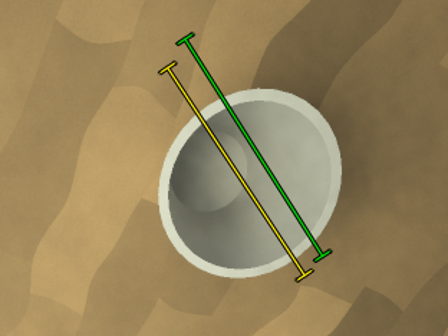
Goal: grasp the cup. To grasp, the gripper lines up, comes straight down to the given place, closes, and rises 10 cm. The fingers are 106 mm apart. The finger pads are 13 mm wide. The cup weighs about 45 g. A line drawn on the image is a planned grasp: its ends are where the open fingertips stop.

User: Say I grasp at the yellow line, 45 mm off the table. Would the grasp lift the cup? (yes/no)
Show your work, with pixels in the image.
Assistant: Open fingertips: (167, 67) and (304, 275)
Way in: clear.
The fingers overlap it by 32 mm from their tips.
Width at the pads: 60 mm
Once gripped, the pads press on it about 5° from head-on.
Weight: about 45 g
Center of mass: (223, 179), 5 mm horizontally from the middle of where it's gripped
The pads can hold that.
Answer: yes
